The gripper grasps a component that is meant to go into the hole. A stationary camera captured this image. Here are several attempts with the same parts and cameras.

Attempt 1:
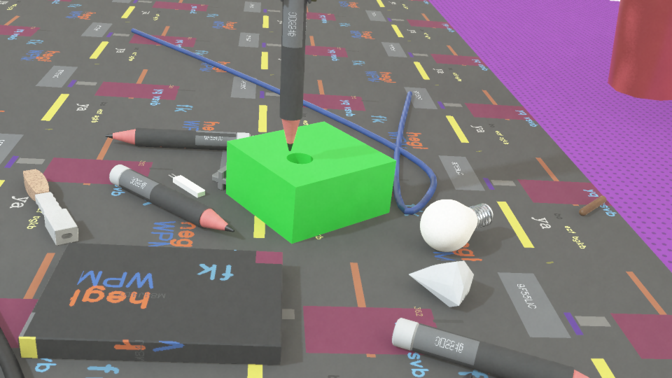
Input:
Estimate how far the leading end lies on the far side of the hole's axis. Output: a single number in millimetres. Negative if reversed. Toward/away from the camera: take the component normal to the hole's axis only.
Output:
-5.1

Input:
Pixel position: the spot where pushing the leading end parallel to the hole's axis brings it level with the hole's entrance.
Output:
(289, 161)

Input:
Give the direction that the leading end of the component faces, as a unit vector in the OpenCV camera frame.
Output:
[-0.06, 0.90, 0.42]

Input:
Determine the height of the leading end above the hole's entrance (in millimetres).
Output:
6.6 mm

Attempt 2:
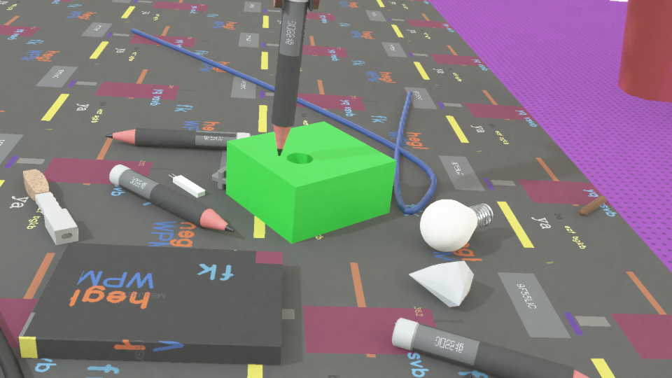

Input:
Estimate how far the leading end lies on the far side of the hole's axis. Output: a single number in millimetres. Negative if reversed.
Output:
-5.4

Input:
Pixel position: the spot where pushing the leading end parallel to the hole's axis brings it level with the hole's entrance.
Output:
(278, 160)

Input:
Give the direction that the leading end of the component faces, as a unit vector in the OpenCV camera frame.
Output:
[-0.14, 0.88, 0.46]

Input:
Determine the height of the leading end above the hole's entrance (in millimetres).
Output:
3.2 mm

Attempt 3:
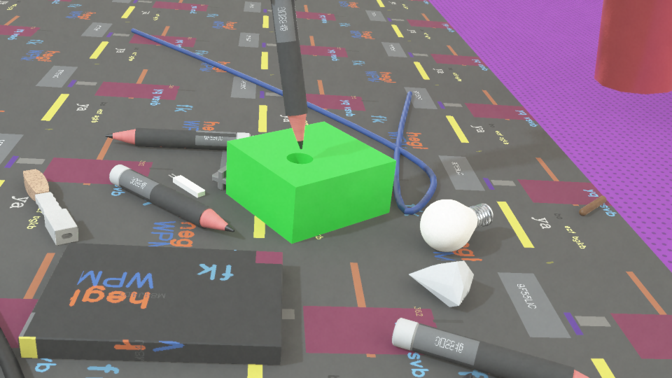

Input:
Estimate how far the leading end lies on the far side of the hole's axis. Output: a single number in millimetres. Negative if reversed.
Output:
-2.7

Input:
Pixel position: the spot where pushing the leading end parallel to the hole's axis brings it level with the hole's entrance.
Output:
(300, 160)

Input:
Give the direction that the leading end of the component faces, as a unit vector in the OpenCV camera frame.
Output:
[0.11, 0.96, 0.27]

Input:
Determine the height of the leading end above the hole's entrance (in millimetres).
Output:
7.3 mm

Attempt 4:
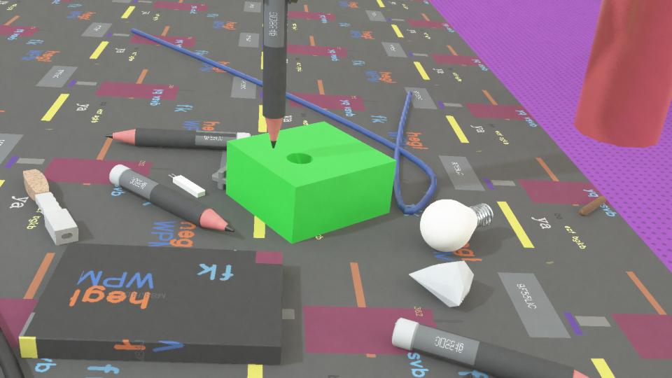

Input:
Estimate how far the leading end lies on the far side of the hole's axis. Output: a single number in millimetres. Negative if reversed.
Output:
-2.7

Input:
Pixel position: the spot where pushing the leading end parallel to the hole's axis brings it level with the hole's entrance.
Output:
(272, 158)

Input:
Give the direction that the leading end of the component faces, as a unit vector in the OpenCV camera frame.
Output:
[-0.06, 0.88, 0.48]

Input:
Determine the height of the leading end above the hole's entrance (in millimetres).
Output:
6.8 mm

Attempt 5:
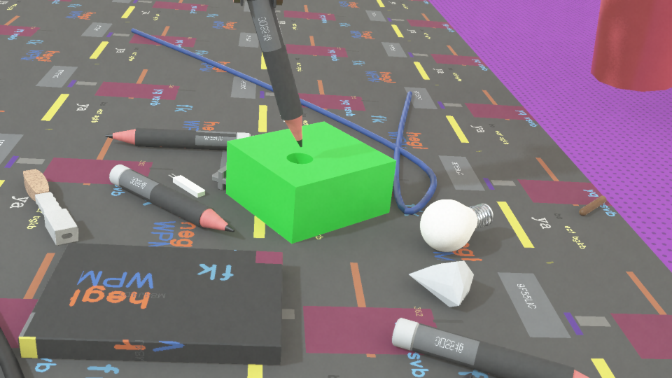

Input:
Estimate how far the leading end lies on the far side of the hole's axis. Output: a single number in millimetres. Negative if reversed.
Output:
-2.0

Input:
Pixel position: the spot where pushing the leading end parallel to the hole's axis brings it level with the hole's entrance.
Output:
(300, 159)

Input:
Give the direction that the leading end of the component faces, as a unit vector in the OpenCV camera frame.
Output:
[0.22, 0.84, 0.50]

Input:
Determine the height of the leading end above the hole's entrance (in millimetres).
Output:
8.4 mm

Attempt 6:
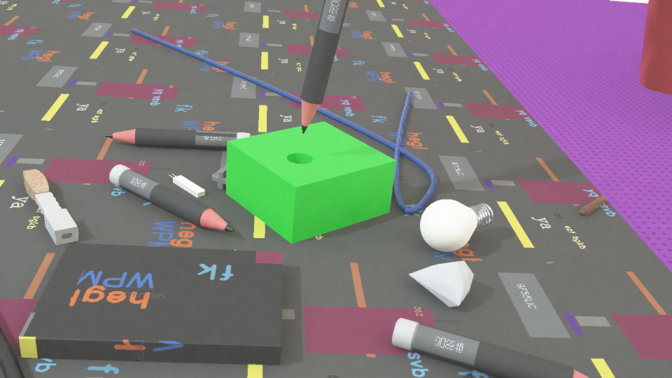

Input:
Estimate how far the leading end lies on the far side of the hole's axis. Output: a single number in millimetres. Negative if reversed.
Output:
-0.1

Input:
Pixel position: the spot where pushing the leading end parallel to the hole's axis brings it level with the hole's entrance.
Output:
(301, 158)

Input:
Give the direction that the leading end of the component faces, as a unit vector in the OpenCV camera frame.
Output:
[-0.25, 0.88, 0.41]

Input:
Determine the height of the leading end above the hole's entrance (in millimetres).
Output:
16.3 mm

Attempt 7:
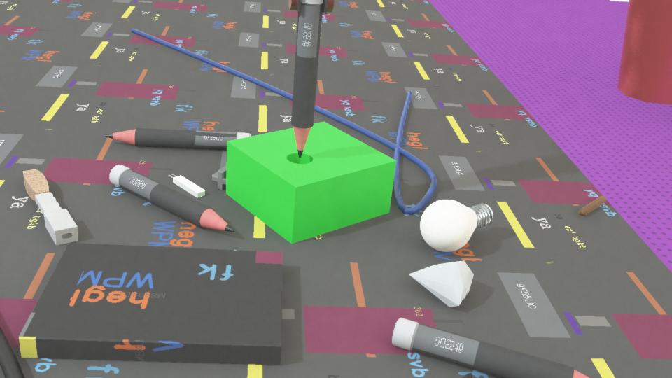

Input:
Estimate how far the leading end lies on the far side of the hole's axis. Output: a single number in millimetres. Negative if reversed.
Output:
0.0

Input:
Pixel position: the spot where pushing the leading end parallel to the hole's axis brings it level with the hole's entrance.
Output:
(299, 158)

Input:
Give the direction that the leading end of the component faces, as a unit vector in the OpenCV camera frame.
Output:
[-0.09, 0.89, 0.45]

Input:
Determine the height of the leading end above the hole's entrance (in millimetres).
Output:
0.8 mm

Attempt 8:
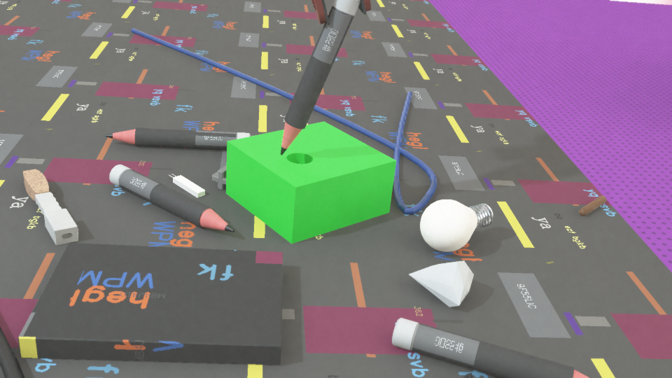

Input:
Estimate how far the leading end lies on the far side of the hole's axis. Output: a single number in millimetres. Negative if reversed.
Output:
-1.7

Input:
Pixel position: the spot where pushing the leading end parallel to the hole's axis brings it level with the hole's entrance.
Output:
(281, 158)

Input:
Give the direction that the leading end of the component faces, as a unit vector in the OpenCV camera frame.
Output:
[-0.40, 0.84, 0.37]

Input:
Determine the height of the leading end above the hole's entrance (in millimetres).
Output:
2.3 mm
